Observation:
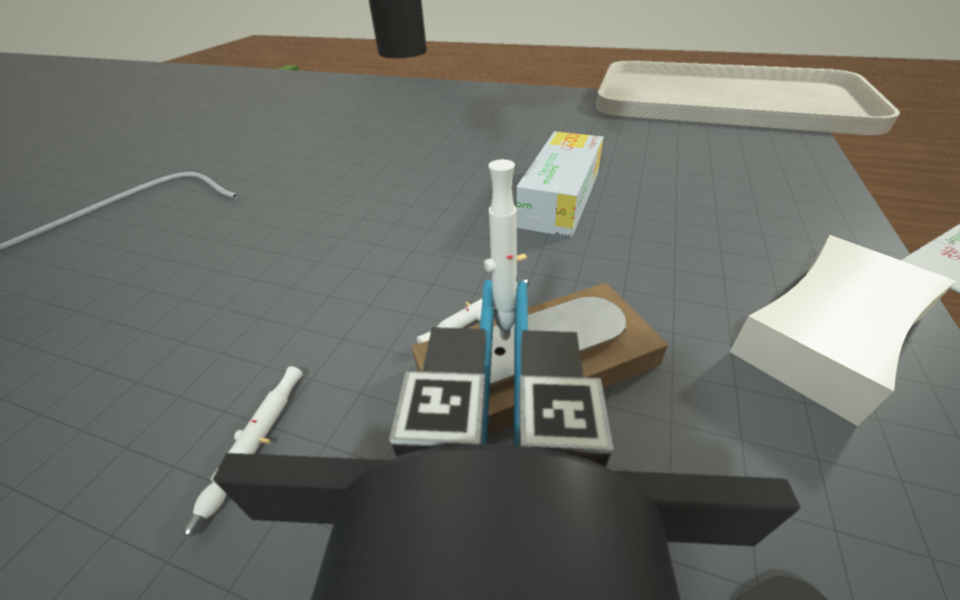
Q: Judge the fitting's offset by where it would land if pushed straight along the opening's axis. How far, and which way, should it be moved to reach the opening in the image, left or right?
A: 1.9 mm left

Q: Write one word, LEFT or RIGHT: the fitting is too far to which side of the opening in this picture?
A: RIGHT

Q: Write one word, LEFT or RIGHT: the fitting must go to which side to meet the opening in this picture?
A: LEFT

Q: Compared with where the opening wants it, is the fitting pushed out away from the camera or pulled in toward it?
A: Pulled in

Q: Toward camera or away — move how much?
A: 4.7 mm away from the camera.
